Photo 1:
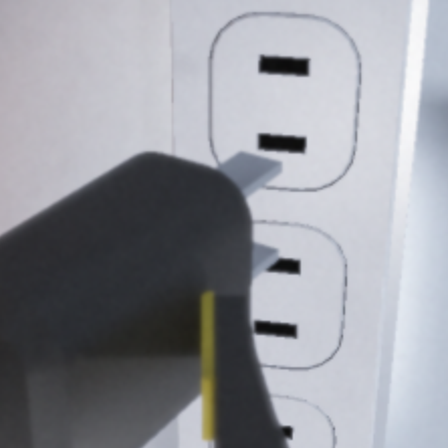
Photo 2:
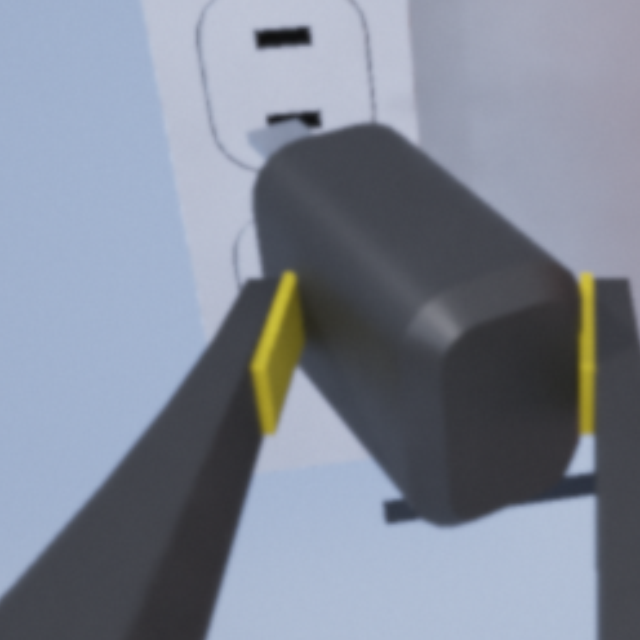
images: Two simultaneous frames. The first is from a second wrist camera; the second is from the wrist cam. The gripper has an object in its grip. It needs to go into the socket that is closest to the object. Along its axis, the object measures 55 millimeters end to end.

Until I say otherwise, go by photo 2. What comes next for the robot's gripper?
Swing the object's rear end 21 degrees left, pivoting on its tip. Move the object 1.9 mm right and 0.8 mm away from the camera. Then push it straight in.
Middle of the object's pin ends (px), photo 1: (261, 204)
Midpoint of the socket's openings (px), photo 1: (282, 105)
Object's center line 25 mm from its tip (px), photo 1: (152, 285)
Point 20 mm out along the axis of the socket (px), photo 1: (262, 159)
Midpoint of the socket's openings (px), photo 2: (288, 80)
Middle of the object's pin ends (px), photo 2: (278, 177)
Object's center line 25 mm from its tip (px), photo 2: (368, 268)
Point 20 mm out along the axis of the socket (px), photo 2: (292, 140)
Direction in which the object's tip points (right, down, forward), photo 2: [-0.54, -0.45, 0.71]
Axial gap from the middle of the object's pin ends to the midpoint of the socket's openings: 32.0 mm
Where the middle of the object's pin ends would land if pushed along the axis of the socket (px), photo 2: (274, 75)
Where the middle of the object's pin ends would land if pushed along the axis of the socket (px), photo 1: (294, 111)
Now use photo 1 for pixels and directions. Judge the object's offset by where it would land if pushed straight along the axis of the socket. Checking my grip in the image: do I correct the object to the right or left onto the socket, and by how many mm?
Left, 2.1 mm
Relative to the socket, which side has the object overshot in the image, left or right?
Right
